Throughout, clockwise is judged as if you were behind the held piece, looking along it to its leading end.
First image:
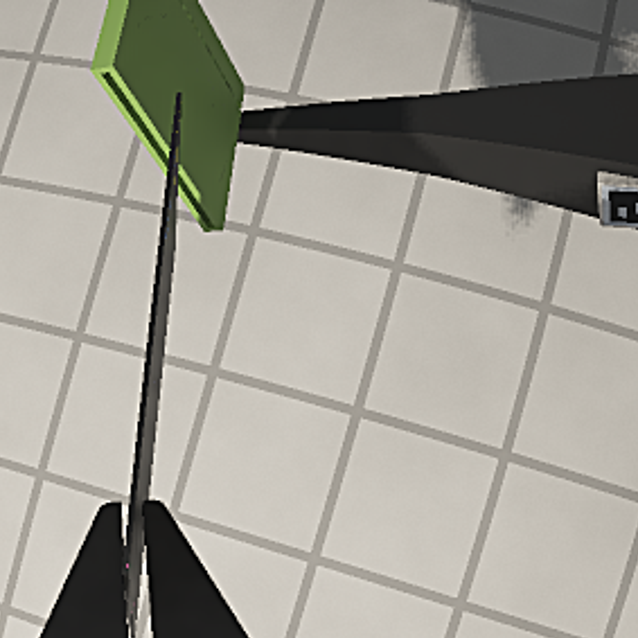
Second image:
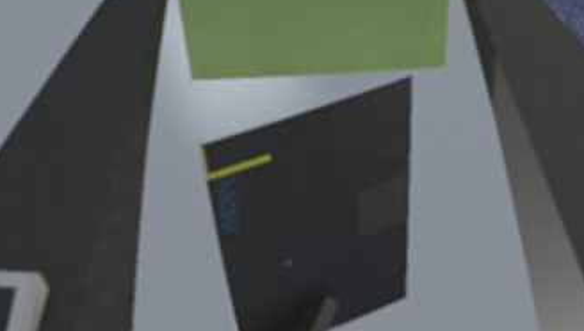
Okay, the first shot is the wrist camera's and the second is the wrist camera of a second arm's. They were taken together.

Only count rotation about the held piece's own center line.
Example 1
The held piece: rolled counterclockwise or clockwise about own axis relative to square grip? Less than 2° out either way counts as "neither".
neither
